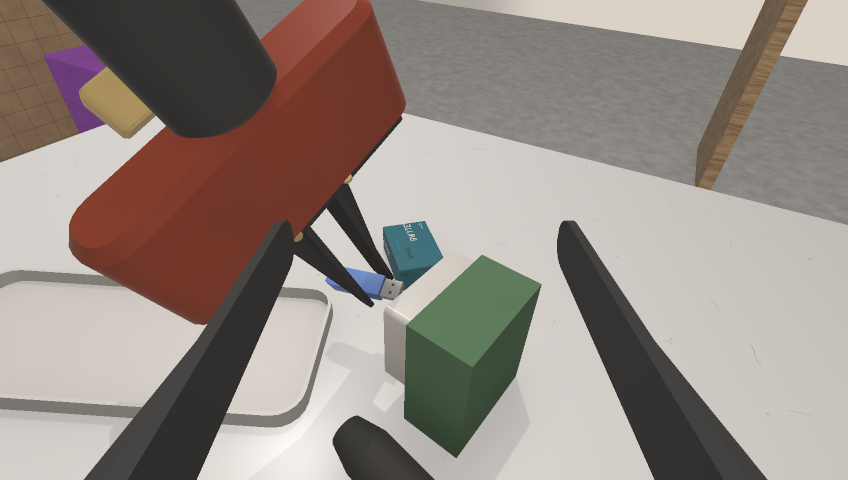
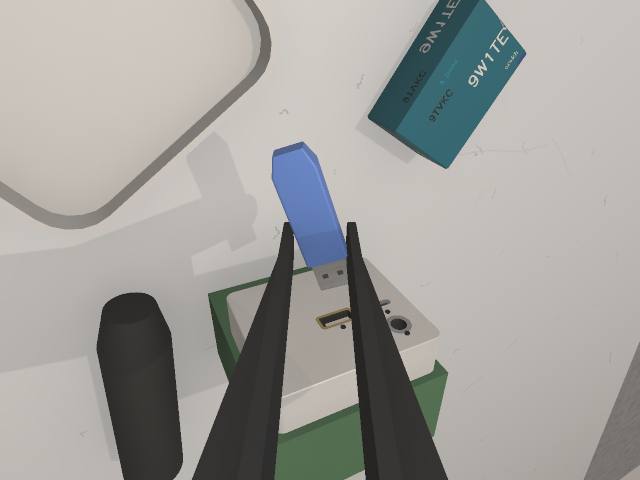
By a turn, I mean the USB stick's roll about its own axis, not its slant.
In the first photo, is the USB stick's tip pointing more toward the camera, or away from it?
toward
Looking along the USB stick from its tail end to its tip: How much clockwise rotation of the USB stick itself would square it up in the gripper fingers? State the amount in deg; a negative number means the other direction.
0
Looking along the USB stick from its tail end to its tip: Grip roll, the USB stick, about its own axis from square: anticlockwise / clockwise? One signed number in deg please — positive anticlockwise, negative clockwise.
0
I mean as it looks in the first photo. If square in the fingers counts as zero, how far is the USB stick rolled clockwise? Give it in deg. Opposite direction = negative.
0
